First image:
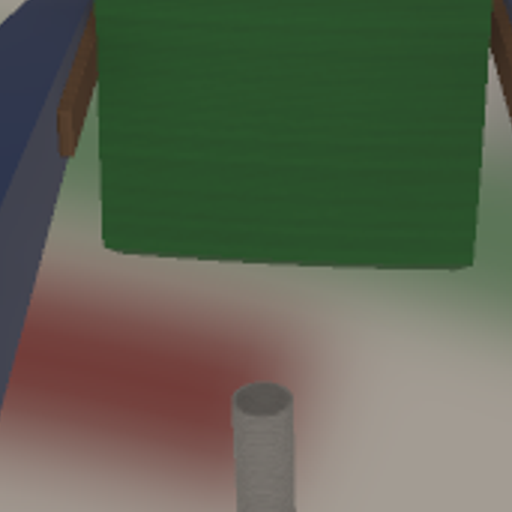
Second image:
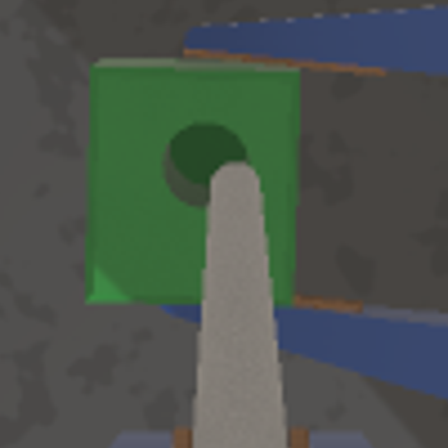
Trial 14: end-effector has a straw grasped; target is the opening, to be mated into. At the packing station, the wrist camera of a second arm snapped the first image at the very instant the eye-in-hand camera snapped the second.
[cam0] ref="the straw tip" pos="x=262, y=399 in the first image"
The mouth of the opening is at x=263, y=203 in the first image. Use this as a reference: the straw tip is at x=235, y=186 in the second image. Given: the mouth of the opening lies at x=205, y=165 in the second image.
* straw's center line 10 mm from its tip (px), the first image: x=265, y=472
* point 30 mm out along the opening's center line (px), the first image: x=259, y=441
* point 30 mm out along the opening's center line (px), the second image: x=202, y=189
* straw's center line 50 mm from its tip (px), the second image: x=236, y=260
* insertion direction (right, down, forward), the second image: [0.05, 0.01, 1.00]
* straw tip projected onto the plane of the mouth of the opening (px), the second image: x=235, y=170
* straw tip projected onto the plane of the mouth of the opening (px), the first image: x=265, y=224
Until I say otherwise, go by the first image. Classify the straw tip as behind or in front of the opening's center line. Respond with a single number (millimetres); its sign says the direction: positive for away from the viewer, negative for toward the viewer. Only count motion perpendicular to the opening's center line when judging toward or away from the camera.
-4.0
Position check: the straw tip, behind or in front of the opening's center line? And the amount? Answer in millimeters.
in front, 4.0 mm
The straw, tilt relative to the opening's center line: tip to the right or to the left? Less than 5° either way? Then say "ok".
ok
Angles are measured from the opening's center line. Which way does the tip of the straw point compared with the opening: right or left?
Left
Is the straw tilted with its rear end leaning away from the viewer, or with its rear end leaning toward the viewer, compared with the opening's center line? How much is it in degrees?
0°
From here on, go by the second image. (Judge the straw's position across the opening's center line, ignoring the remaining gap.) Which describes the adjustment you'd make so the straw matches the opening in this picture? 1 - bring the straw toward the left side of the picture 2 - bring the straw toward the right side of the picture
1
